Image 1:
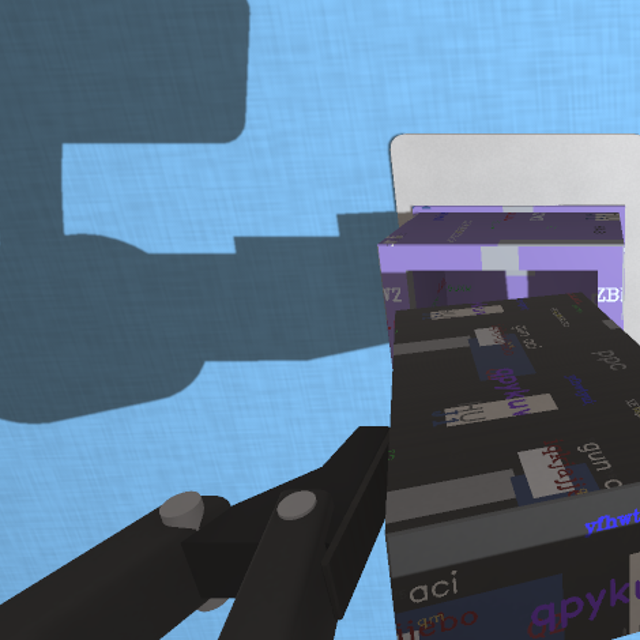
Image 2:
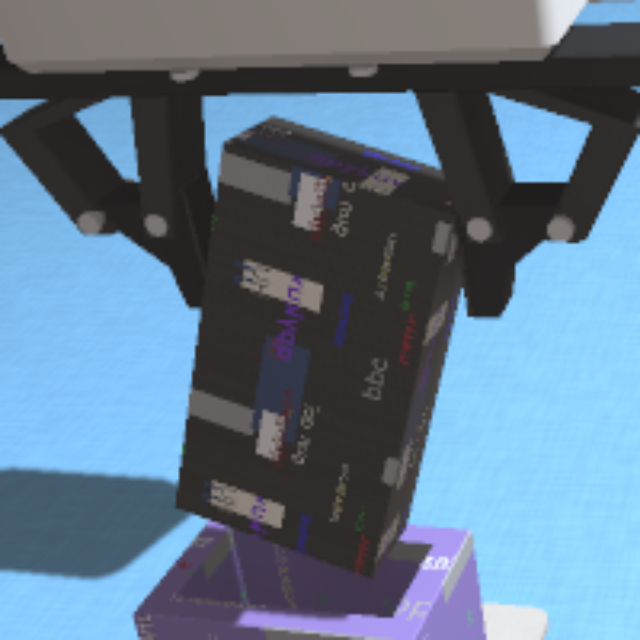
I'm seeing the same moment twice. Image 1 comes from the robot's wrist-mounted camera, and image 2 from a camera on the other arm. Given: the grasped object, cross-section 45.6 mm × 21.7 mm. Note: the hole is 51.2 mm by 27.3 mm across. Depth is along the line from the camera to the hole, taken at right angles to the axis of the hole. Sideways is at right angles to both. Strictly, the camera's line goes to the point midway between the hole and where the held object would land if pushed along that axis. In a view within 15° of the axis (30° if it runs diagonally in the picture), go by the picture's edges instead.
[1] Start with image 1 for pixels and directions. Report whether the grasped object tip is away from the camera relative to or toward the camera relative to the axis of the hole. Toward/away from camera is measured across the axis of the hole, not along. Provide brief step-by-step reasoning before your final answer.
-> Image 1: tip at (495,342), hole at (504,317)
Image 2: tip at (292,518), hole at (306,569)
Let g be the gap along the axis, d the offset away from image 1's camera, and s the offset to the right in image 1
s ≈ 0.0 mm
In image 1 it looks 6.6 mm out along the axis: 0.41 g + 0.91 d = 6.6
In image 2 it looks 11.4 mm out along the axis: 0.83 g - 0.34 d - 0.44 s = 11.4
Solving: g = 14.1 mm, d = 0.9 mm
Answer: Away
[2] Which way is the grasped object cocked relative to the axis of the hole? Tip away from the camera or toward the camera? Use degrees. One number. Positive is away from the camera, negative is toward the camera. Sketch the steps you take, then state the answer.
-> Tip at (495,342)
50 mm back along its center line: (536,438)
If it were straight, that would be at (446,467)
The difference has a component of 47.1 px toward the camera
At about 4.96 px/mm, that's 47.1 / 4.96 = 9.5 mm
Its tail end leans asin(9.5 / 50) = 11° that way, so its tip points away from the camera
Answer: 11
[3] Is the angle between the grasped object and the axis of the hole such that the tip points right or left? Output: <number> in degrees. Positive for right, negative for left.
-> -15
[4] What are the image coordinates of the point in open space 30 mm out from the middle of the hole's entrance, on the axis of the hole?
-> (484,369)
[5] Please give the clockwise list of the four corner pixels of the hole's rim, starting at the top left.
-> (405,270), (597,270), (597,362), (415,362)
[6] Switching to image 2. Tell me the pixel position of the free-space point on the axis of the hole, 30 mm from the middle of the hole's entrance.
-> (282,455)
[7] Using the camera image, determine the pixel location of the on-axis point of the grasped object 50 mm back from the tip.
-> (329,316)
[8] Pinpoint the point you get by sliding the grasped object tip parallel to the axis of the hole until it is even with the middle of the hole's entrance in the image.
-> (303,571)
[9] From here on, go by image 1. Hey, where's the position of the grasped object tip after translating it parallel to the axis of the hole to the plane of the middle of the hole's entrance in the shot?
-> (503,319)
